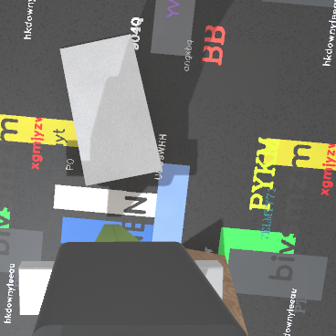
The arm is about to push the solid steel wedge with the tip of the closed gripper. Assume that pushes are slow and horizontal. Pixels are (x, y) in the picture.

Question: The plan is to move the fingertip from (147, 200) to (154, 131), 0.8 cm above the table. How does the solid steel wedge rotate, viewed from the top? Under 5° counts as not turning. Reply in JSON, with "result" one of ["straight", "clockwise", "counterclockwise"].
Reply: {"result": "counterclockwise"}
